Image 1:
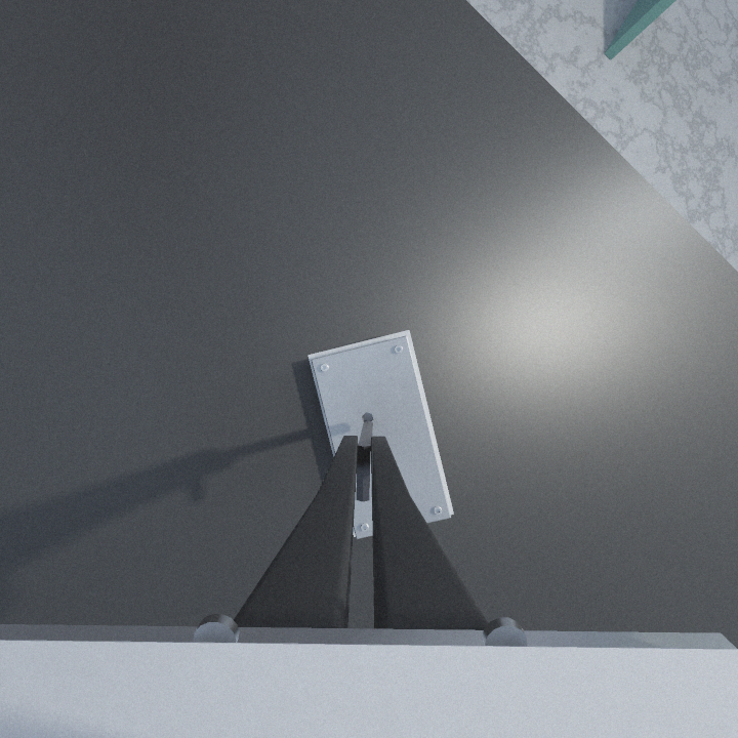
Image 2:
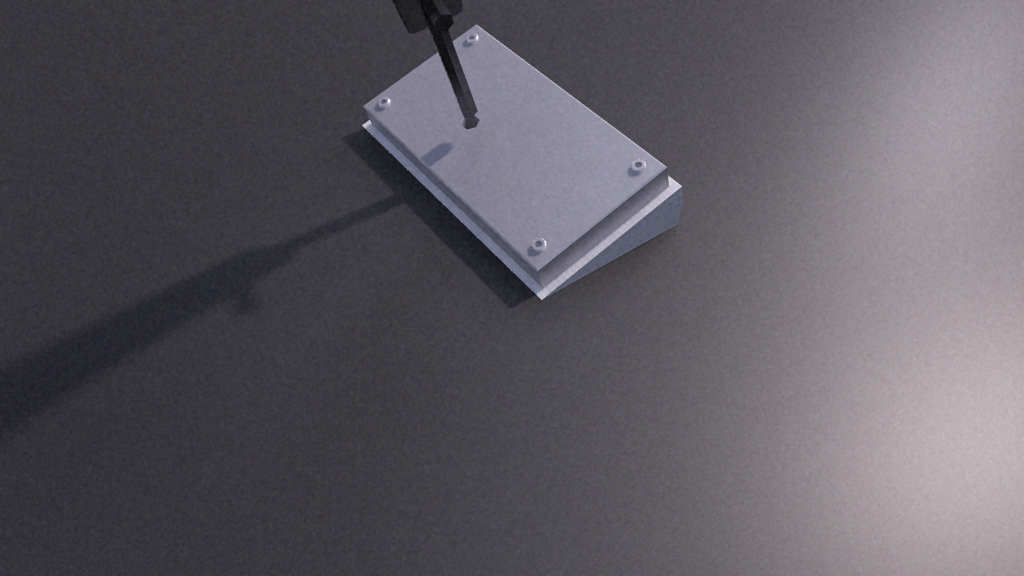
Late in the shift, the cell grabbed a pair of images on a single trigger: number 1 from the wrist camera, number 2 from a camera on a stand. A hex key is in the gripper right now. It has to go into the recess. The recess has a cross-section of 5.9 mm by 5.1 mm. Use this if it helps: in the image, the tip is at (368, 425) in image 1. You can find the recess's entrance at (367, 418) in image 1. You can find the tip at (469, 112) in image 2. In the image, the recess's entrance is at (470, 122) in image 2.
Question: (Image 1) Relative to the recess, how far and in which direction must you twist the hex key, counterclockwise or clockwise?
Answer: Twist it 15° counterclockwise.

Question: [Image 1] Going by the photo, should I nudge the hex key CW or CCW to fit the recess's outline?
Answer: Nudge it 15° CCW.

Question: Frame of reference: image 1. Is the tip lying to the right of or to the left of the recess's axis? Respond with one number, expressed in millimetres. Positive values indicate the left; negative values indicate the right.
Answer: -1

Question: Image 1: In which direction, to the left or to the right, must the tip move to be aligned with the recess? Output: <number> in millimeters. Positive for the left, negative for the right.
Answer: 1
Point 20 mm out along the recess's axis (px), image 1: (366, 426)
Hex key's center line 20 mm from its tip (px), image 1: (366, 434)
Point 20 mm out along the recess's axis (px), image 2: (452, 75)
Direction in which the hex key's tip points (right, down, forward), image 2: [0.22, 0.52, 0.83]
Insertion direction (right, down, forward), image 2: [0.22, 0.52, 0.82]
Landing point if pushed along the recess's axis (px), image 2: (475, 126)
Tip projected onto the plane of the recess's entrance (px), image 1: (368, 423)

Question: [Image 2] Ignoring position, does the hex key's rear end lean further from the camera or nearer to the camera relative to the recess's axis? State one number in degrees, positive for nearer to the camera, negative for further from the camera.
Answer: 0

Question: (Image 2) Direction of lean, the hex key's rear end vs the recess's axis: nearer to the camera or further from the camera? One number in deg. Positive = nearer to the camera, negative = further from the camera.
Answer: 0
